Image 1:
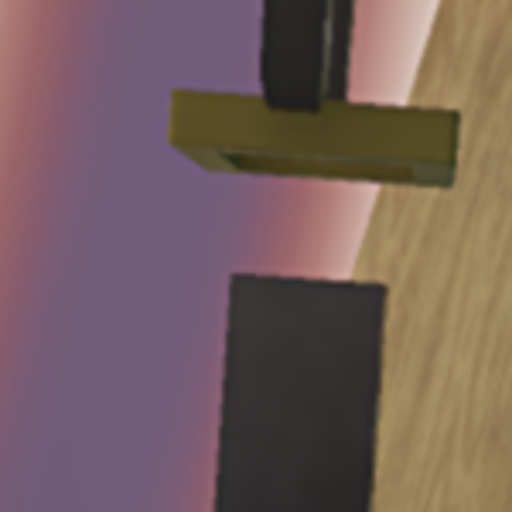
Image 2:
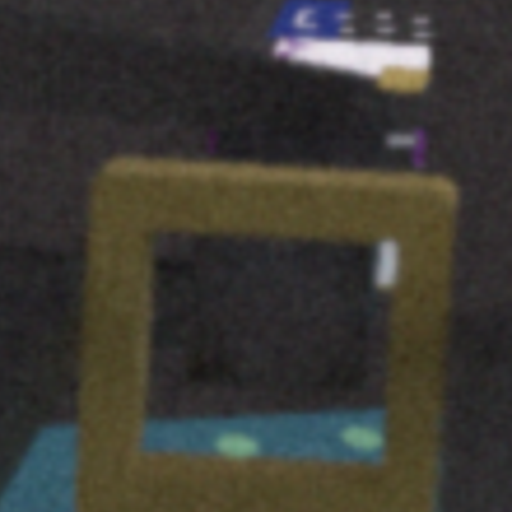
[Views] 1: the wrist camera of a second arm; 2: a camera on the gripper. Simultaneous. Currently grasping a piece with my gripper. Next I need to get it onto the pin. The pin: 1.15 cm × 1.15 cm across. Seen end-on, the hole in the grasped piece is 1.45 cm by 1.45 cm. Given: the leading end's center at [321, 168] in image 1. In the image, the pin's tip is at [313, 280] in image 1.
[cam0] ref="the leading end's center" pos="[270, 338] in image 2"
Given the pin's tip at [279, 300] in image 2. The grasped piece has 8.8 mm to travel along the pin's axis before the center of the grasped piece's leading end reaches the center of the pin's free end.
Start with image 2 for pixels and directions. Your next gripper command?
It's lined up and straight, so guide it straight on.

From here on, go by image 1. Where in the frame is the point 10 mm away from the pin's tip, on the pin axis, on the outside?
[322, 153]

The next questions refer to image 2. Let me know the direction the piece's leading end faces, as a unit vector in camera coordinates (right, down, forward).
[-0.06, -0.07, 1.00]

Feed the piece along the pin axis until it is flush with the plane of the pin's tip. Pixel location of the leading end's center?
[281, 300]

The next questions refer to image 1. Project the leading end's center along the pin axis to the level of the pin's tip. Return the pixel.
[313, 280]

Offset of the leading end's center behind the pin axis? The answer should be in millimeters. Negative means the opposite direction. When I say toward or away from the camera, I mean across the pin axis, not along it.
0.1
